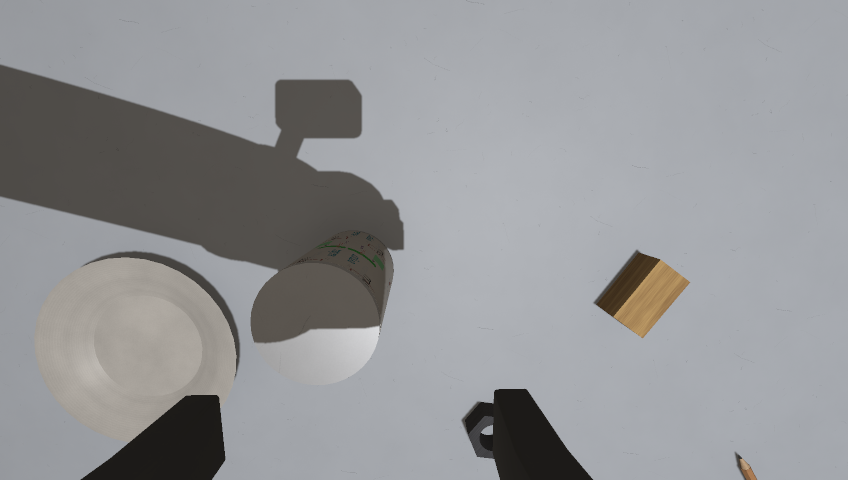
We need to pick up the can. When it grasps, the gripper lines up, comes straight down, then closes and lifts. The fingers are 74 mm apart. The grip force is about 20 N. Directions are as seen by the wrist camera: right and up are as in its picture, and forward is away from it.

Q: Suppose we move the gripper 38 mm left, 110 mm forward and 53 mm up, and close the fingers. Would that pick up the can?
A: No.

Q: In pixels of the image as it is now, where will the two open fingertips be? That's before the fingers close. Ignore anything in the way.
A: (258, 236) and (390, 235)

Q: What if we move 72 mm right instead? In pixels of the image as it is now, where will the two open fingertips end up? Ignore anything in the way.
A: (488, 428) and (756, 423)

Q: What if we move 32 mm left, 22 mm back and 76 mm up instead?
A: (20, 127) and (364, 124)

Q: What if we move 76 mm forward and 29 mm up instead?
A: (308, 288) and (464, 286)
